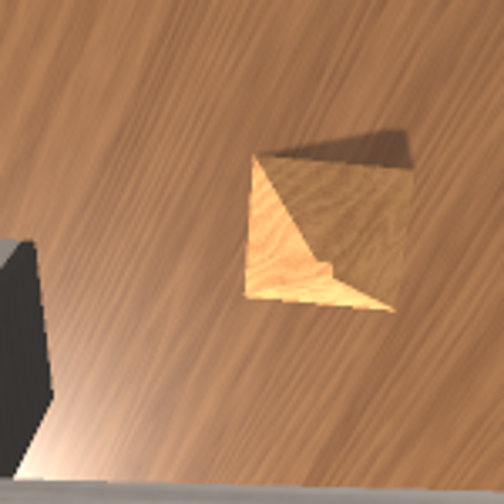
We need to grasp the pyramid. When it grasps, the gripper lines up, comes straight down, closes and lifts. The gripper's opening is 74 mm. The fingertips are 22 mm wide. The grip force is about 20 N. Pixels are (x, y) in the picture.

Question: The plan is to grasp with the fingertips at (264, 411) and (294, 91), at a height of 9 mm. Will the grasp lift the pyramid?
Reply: No.
